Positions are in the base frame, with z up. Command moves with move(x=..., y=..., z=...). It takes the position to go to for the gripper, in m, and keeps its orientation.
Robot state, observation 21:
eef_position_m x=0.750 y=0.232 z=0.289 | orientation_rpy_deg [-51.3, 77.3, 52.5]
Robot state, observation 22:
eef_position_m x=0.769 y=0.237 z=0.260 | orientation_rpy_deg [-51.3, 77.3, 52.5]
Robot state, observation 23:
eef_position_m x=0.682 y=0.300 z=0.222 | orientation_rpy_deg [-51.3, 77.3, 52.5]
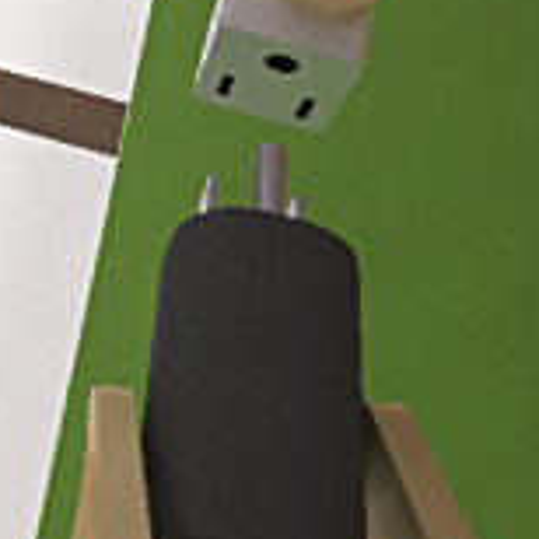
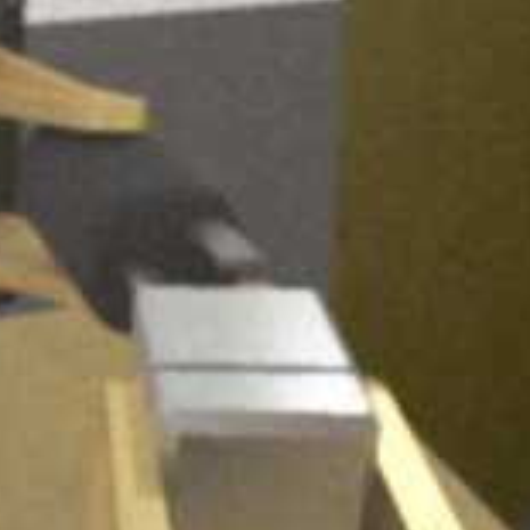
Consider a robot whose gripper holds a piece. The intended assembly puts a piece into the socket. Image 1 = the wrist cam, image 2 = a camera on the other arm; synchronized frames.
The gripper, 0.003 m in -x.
move(x=0.679, y=0.300, z=0.222)
